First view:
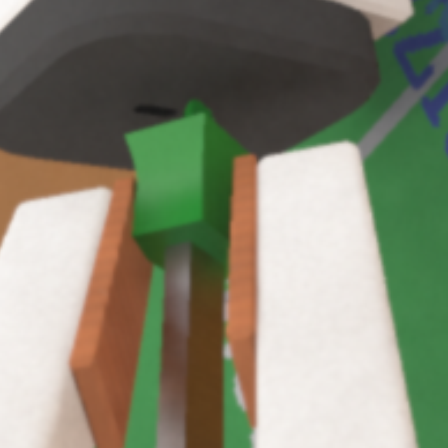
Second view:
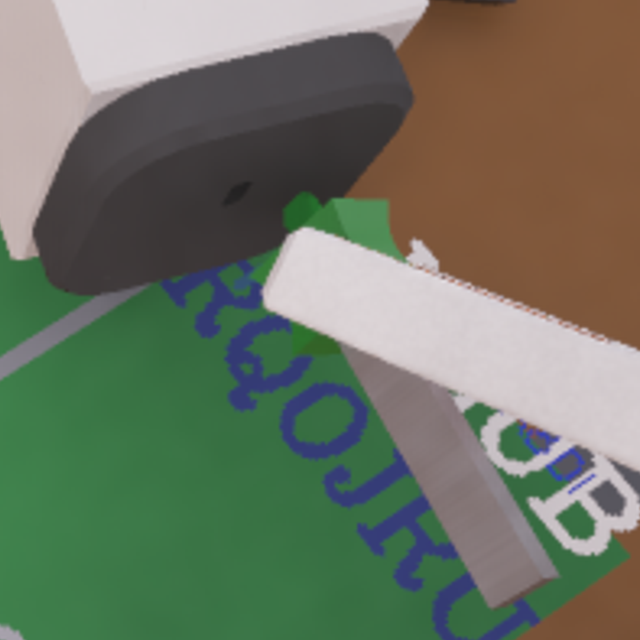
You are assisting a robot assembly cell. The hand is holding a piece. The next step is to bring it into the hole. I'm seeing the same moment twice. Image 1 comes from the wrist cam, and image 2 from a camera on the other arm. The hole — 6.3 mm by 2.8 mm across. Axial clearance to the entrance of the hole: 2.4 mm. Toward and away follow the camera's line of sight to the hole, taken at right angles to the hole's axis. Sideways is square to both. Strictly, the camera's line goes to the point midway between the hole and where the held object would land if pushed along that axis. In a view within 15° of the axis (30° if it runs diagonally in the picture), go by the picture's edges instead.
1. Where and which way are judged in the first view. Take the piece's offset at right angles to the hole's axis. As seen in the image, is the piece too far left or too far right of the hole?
Too far right

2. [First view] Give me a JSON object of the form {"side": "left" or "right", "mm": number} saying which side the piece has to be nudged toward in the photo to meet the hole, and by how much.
{"side": "left", "mm": 5}

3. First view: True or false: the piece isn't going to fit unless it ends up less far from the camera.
False

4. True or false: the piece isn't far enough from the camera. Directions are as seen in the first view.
True

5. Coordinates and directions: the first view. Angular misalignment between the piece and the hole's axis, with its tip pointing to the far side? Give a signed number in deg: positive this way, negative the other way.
7.7

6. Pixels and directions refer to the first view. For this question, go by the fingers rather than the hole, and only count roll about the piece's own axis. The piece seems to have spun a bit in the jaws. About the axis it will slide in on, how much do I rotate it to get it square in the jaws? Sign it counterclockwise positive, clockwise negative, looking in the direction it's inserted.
-17.4°

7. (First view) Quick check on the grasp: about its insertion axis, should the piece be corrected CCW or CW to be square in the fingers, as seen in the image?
CW

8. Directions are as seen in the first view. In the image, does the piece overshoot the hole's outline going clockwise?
Yes.

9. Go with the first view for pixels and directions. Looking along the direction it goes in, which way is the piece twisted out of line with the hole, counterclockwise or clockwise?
It's twisted 27.1° clockwise out of line.
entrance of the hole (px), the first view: (156, 111)
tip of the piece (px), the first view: (200, 107)
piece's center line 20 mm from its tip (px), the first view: (195, 264)
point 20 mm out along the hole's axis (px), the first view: (166, 267)
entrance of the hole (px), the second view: (236, 193)
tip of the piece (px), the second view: (294, 201)
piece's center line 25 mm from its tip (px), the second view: (386, 357)
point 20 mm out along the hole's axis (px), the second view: (290, 331)
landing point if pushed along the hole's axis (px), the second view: (288, 185)
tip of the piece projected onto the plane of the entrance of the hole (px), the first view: (198, 89)

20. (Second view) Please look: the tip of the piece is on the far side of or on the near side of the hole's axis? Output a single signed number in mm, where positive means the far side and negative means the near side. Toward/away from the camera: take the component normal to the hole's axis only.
5

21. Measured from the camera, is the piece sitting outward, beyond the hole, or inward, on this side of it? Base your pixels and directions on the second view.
Outward

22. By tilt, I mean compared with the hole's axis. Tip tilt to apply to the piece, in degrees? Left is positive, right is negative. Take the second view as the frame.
-6.9°
